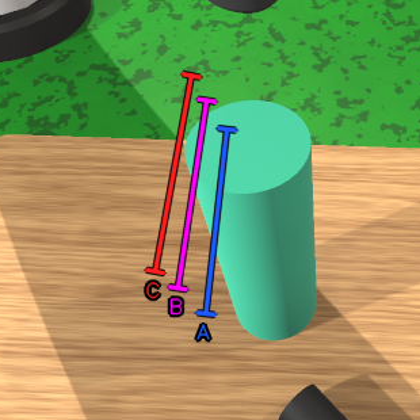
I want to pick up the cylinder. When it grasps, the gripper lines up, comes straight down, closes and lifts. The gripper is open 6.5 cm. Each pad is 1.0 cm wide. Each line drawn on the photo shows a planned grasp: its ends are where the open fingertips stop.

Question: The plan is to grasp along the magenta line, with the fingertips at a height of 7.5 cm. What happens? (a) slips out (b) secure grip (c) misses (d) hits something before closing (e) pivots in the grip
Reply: a
